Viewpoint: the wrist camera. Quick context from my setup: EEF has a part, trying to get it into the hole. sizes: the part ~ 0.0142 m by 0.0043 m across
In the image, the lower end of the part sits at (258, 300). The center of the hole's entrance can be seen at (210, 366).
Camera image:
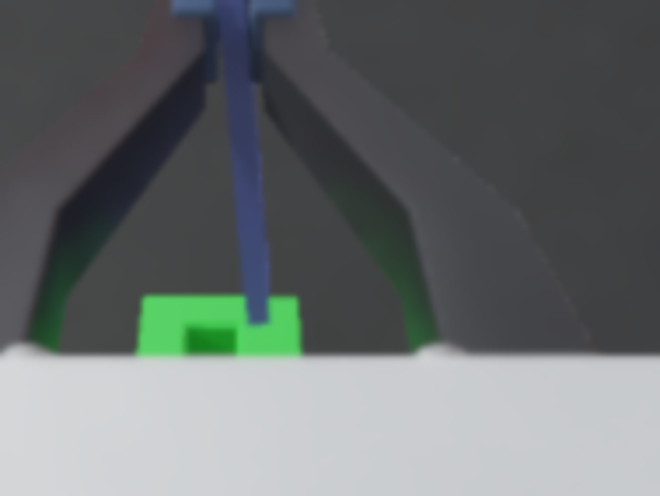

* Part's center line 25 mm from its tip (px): (248, 187)
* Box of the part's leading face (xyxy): [248, 275, 268, 326]
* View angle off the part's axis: 49°
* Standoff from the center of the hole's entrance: 13.5 mm
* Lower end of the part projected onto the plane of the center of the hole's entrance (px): (257, 350)

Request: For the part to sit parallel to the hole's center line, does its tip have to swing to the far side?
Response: Yes

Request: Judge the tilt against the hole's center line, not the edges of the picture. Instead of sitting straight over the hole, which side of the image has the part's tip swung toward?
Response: Right

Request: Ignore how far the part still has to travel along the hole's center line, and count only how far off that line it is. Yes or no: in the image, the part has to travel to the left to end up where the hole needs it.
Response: Yes

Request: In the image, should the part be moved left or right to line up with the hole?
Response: Left

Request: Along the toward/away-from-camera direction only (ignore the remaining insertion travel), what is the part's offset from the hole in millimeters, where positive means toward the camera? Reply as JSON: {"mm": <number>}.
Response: {"mm": -3.8}

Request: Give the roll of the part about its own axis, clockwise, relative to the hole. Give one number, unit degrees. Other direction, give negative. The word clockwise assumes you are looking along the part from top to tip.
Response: 0
